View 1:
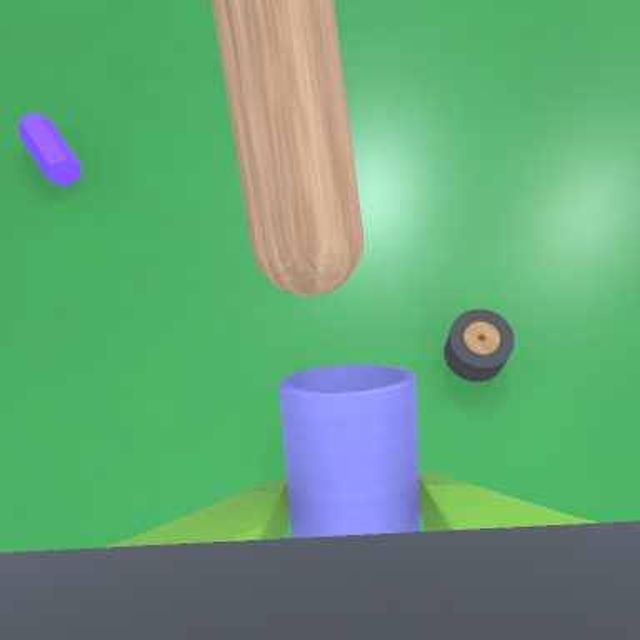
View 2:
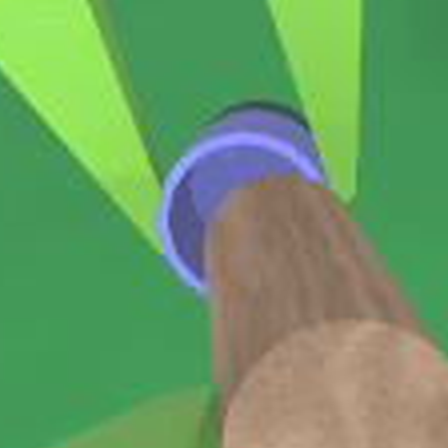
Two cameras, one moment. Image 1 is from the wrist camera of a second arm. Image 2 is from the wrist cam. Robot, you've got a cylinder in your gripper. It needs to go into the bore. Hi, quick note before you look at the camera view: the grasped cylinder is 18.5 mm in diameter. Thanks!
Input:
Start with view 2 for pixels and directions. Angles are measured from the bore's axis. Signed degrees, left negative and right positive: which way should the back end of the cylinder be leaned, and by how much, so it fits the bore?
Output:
-5°
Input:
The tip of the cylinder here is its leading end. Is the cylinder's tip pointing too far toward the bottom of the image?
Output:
No
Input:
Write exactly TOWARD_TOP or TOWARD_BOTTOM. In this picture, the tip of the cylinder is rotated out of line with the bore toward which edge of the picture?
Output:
TOWARD_TOP
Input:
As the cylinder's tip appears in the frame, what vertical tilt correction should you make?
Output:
Tip tilted down
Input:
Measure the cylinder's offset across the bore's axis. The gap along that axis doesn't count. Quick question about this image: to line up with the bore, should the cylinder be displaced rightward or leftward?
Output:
It should be displaced leftward.
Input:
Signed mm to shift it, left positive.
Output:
4.7 mm
